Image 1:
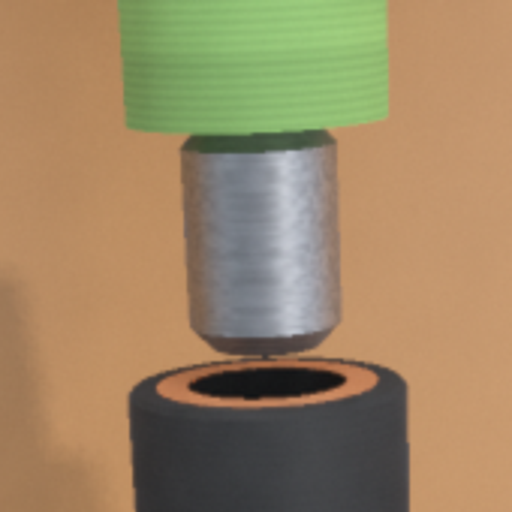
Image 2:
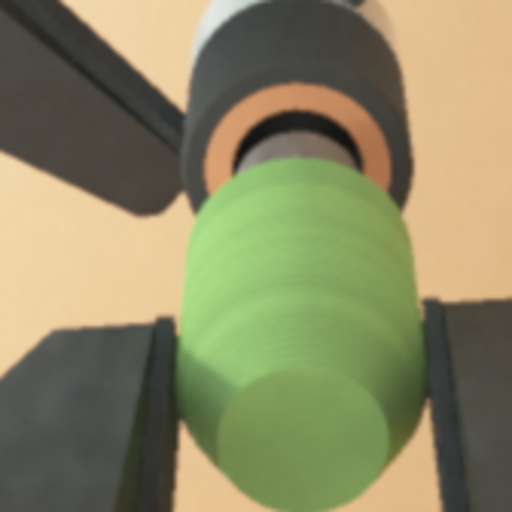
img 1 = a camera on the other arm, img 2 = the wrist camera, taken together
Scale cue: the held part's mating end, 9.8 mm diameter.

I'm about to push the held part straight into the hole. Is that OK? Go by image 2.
Yes. It's lined up and straight, so guide it straight in.
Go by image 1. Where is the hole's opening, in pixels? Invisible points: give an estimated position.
(267,383)
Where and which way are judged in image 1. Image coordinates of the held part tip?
(266,345)
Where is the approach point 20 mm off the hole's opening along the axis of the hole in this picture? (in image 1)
(254,59)
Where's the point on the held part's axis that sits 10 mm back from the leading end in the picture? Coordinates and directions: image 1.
(260,186)
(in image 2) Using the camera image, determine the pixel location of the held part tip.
(298,184)
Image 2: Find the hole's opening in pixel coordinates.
(297,171)
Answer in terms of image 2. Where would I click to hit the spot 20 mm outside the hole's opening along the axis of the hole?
(299,284)
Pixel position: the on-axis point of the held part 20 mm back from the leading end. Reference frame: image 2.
(300,301)
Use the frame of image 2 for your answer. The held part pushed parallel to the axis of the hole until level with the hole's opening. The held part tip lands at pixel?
(298,172)
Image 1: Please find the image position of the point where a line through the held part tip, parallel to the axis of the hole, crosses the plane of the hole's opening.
(268,383)
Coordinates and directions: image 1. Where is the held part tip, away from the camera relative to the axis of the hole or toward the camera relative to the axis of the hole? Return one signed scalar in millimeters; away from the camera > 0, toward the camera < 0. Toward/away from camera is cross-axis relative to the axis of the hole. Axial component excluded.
0
